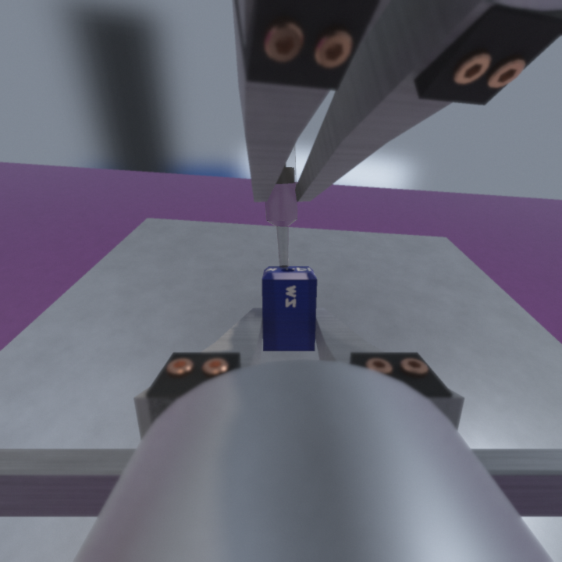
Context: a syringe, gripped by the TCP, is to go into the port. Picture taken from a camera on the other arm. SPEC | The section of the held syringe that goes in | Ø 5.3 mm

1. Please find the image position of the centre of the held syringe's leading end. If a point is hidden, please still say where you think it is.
[284, 266]
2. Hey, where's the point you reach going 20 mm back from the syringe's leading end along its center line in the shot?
[282, 222]
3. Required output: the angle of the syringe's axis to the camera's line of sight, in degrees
76.5
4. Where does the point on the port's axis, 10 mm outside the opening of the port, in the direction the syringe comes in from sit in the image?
[288, 247]
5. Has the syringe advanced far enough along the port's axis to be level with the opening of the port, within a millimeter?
Yes
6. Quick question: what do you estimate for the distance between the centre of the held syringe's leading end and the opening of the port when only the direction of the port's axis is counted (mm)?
0.7
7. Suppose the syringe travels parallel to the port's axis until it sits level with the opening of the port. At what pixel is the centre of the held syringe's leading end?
[284, 267]
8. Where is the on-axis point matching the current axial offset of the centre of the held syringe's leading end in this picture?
[287, 268]
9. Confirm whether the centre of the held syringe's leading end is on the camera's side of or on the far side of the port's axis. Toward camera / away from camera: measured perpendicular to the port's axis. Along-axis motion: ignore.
Far side
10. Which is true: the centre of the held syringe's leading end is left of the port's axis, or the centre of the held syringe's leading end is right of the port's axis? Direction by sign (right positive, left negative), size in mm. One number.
-1.8
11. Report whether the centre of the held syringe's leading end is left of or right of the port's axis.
Left
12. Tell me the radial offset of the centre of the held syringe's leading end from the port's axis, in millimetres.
4.7
